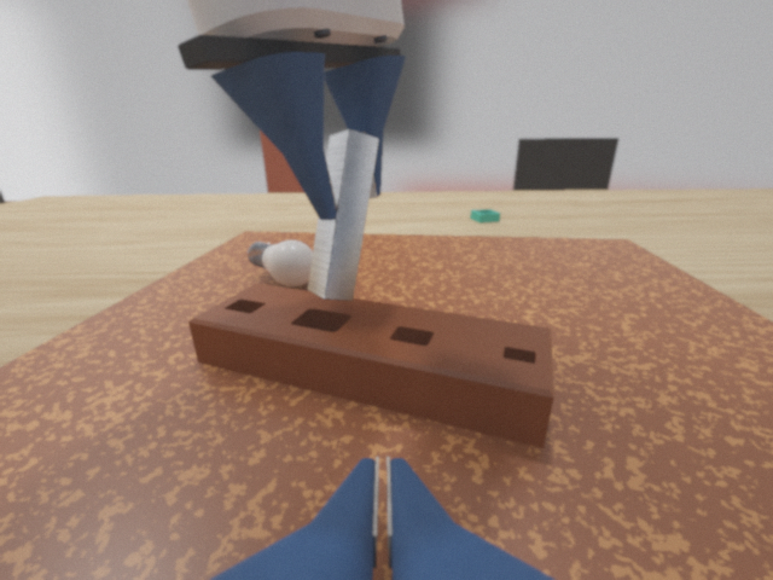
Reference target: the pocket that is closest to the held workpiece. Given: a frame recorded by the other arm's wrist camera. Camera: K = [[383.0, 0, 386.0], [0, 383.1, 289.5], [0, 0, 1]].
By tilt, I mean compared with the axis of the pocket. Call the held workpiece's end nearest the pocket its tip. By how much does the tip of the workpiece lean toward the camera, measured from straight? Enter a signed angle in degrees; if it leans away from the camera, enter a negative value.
14.3°
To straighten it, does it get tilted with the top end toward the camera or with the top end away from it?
Top toward
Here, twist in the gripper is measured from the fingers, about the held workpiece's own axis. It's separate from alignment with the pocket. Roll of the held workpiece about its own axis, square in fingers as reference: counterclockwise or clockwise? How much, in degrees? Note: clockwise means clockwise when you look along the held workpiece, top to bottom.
clockwise, 29.0°
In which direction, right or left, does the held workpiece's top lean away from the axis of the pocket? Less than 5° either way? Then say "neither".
right
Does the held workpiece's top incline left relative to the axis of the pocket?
no
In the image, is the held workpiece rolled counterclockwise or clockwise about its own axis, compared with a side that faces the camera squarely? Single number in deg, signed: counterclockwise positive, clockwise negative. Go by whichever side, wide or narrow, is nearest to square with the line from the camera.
25.7
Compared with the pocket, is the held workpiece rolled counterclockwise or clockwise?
clockwise
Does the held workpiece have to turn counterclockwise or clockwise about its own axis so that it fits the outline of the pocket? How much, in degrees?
counterclockwise, 37.9°
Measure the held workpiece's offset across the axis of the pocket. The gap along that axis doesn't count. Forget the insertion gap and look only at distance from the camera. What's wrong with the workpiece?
Too far from the camera.
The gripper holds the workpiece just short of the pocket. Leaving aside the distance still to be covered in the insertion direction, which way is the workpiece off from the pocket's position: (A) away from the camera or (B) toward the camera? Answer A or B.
A
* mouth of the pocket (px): [321, 319]
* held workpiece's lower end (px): [329, 295]
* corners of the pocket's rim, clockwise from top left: [288, 324], [309, 307], [353, 315], [335, 333]
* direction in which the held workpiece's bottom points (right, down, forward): [-0.16, 0.98, 0.12]
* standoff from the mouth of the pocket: 8 mm
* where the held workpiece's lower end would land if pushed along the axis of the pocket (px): [331, 312]
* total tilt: 19.0°
